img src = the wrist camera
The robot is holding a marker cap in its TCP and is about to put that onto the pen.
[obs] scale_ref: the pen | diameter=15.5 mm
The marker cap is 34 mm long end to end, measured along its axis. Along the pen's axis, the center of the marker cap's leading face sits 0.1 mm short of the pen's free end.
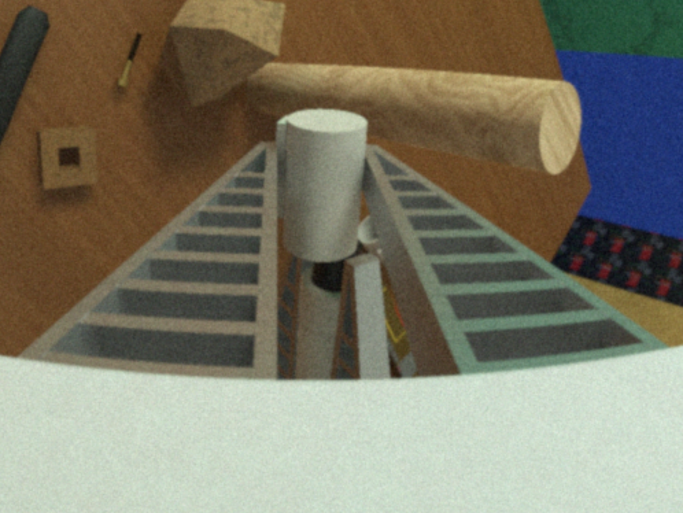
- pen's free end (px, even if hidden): (341, 219)
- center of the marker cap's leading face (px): (320, 244)
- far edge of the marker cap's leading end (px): (321, 227)
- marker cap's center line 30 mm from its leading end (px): (326, 136)
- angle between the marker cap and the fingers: 90°
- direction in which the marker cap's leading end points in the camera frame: [-0.03, 0.96, 0.29]
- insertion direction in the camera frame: [-0.03, 0.96, 0.29]
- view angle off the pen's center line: 64°

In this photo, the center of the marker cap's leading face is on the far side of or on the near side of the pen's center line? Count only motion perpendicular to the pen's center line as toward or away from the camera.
near side

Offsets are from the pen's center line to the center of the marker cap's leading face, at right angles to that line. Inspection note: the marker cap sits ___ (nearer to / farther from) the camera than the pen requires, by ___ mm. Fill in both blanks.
Nearer to, 16.0 mm

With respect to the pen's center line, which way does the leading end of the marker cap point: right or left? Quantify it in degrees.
0°

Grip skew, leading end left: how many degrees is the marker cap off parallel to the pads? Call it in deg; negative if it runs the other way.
0
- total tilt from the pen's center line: 0°
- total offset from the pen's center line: 16.9 mm
